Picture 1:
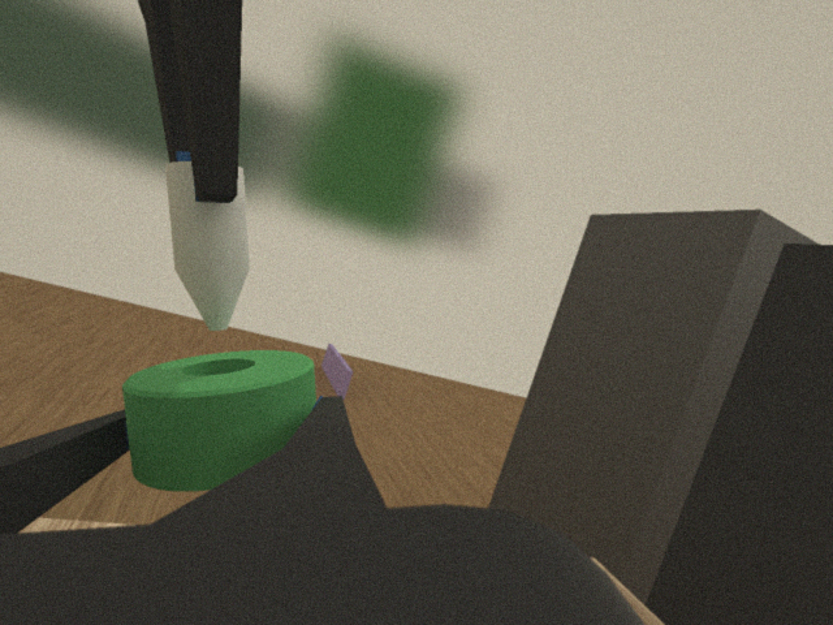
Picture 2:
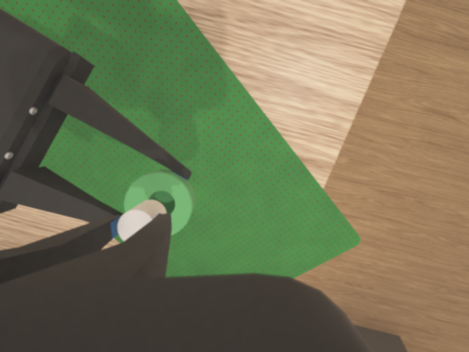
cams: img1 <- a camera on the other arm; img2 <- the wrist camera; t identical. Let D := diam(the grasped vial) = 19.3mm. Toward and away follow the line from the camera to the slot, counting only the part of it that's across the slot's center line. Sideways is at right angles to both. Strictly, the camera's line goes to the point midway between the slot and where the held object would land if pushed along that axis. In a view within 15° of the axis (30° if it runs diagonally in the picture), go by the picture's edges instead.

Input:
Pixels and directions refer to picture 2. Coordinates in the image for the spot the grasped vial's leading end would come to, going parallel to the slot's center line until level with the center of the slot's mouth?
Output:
(161, 205)

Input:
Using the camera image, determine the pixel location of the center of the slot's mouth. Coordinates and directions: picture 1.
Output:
(219, 366)

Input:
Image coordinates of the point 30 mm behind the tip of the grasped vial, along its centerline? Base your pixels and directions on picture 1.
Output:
(209, 222)

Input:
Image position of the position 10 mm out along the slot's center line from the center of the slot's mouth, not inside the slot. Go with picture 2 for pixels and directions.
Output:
(158, 207)

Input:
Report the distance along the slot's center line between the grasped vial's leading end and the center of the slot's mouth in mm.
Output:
10.9 mm

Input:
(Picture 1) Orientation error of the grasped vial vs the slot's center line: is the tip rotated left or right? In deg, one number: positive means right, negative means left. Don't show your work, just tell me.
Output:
-1

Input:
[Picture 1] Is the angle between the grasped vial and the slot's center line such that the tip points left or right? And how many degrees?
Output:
left, 1 deg

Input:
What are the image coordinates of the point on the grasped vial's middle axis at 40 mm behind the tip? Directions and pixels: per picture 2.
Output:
(139, 225)

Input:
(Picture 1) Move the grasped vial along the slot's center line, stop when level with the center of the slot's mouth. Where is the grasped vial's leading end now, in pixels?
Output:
(221, 366)

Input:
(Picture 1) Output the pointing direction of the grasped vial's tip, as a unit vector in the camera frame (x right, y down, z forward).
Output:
[0.01, 0.99, 0.16]

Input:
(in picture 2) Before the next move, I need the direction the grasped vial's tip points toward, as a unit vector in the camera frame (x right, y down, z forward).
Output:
[-0.03, -0.11, 0.99]

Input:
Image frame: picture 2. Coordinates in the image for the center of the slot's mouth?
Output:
(161, 204)

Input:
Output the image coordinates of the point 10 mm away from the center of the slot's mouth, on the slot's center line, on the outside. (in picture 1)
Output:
(215, 332)

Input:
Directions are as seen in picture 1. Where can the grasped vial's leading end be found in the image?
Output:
(218, 329)

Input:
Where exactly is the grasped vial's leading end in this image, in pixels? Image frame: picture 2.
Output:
(158, 208)

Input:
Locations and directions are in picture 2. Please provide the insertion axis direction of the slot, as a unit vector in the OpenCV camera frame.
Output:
[-0.07, -0.11, 0.99]

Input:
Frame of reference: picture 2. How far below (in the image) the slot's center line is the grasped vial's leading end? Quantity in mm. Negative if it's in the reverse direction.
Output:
0.8

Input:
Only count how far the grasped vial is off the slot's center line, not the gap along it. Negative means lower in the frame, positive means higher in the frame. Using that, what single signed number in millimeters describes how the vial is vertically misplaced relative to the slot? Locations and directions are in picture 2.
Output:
-0.8 mm
